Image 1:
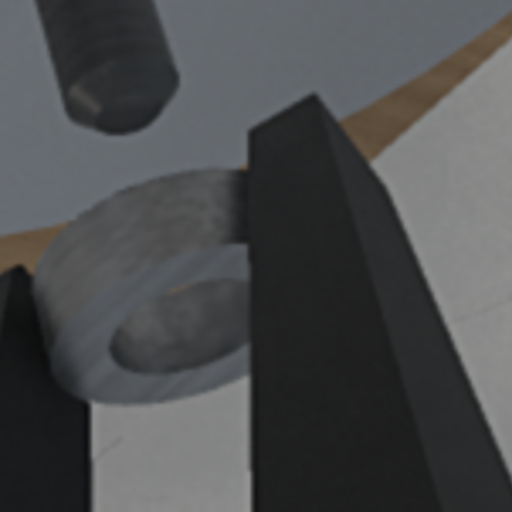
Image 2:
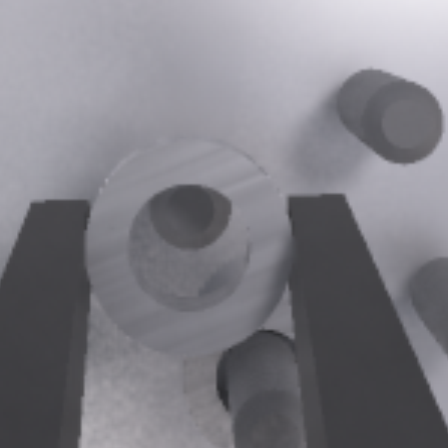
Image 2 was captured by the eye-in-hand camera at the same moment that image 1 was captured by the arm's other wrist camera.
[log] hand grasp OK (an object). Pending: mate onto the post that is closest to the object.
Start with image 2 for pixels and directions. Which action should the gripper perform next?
It's lined up and straight, so push it straight on.
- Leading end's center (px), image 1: (168, 250)
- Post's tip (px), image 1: (128, 114)
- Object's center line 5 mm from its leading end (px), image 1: (187, 311)
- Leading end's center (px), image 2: (189, 236)
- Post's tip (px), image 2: (190, 210)
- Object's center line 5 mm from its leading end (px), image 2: (189, 245)
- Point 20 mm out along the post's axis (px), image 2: (191, 242)
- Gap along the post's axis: 12.5 mm
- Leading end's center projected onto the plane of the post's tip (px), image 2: (188, 216)
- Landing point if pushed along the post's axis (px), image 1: (126, 110)
